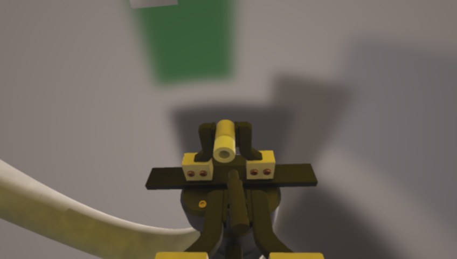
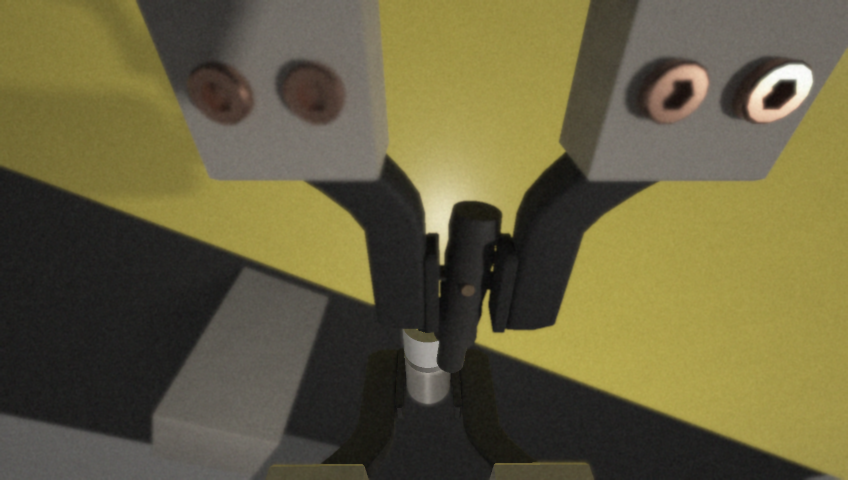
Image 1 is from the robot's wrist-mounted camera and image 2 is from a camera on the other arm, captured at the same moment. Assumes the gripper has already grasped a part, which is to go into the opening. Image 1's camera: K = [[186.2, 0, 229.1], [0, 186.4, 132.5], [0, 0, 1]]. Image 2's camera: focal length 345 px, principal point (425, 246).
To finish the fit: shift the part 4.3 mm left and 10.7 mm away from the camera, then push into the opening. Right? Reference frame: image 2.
Not yet. Tilt the part's tail end 5 degrees left and 6 degrees toward the camera, pivoting on its tip. Then make that move, and push it straight in.
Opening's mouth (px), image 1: (224, 155)
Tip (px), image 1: (233, 172)
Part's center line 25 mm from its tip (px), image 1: (239, 218)
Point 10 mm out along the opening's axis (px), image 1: (223, 171)
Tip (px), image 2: (449, 362)
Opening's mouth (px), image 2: (427, 321)
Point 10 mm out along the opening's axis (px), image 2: (427, 285)
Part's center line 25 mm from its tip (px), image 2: (472, 238)
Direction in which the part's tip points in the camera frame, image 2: [-0.09, 0.86, 0.50]
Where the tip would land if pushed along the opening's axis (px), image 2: (449, 368)
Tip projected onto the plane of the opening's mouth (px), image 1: (233, 170)
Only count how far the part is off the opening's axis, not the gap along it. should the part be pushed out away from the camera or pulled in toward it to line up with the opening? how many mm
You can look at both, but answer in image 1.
pulled in toward the camera, 10.6 mm
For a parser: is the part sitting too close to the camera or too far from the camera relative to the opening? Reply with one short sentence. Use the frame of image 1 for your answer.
It is too far from the camera.
